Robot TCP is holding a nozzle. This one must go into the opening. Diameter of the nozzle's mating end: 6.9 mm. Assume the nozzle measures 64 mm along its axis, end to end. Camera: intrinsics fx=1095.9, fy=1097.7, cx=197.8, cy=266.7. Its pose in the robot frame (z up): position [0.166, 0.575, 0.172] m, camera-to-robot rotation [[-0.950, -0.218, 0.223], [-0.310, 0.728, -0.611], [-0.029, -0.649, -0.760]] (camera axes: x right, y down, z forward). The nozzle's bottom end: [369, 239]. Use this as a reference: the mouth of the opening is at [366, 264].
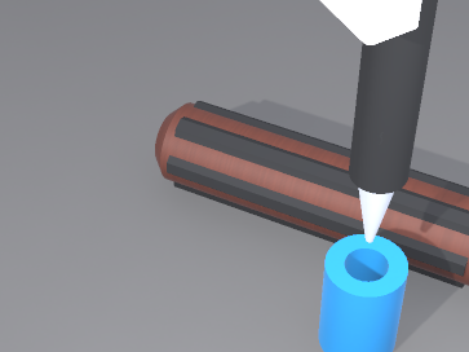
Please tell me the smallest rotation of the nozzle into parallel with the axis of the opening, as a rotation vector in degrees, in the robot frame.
[0, 0, 0]
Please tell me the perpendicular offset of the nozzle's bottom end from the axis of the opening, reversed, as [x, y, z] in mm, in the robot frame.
[-0.1, 0.4, 0.0]
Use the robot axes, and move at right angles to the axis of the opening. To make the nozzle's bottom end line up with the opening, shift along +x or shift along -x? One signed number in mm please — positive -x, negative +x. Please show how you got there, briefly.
Move right ≈ 0.1 mm, along [-0.99, -0.12, 0.00]
Move to the far side ≈ -0.4 mm, along [0.12, -0.99, 0.00]
x: 0.1 × -0.99 + -0.4 × 0.12 = -0.1 mm
So: 0.1
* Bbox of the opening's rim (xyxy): [344, 248, 388, 281]
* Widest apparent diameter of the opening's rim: 44 px
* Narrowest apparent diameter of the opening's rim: 33 px
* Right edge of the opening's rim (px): [388, 267]
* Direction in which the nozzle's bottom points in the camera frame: [0.03, 0.65, 0.76]
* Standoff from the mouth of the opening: 6.3 mm
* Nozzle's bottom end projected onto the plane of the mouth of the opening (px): [366, 263]
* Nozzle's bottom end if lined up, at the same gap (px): [369, 241]
